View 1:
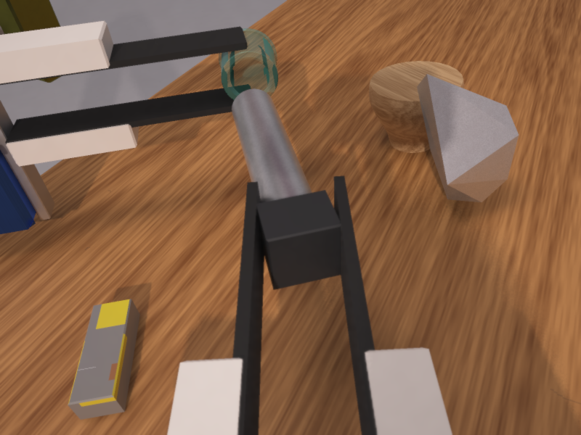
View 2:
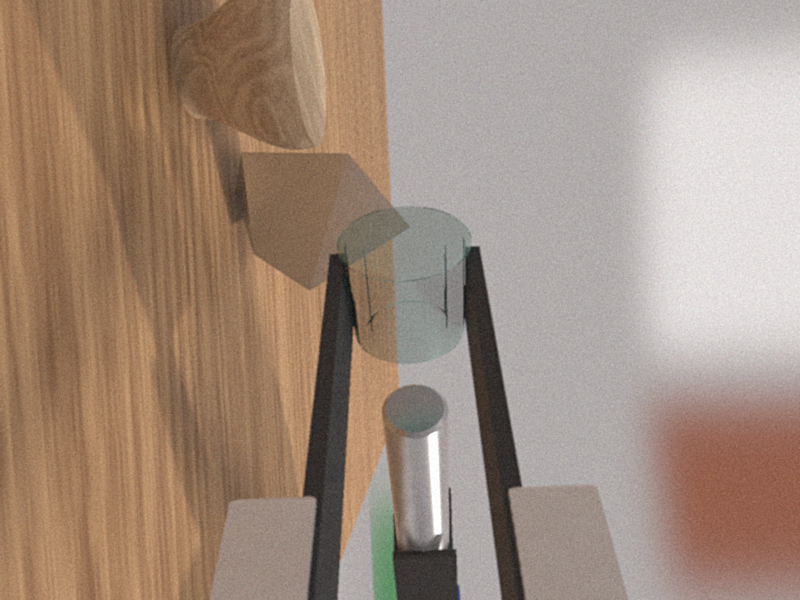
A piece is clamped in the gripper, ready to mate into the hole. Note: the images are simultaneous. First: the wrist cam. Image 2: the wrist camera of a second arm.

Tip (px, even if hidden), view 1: [252, 107]
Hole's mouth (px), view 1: [250, 79]
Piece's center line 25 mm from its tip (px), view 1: [262, 136]
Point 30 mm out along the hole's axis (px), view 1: [252, 109]
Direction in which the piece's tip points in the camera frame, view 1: [-0.22, -0.64, 0.74]
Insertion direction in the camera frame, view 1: [-0.11, -0.66, 0.75]
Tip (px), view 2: [414, 407]
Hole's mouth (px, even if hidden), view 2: [409, 327]
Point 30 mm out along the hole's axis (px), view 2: [415, 411]
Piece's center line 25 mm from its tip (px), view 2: [417, 457]
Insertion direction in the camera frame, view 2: [-0.06, -0.80, -0.59]
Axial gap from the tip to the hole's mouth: 29 mm
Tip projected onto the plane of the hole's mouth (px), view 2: [409, 328]
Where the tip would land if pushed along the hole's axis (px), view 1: [249, 79]
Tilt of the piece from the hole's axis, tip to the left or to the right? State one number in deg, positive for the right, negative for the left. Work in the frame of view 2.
0
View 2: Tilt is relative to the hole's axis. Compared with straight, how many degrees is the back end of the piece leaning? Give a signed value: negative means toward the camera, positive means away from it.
+7°
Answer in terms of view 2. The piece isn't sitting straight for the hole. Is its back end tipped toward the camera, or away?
Away
